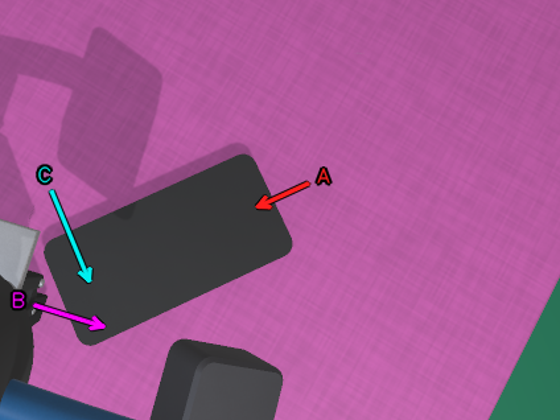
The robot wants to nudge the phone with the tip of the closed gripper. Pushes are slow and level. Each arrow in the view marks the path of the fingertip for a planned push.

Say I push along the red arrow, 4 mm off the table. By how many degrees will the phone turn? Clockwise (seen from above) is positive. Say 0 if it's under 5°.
0

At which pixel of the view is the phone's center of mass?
(168, 247)

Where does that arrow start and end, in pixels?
From (307, 183) to (258, 206)
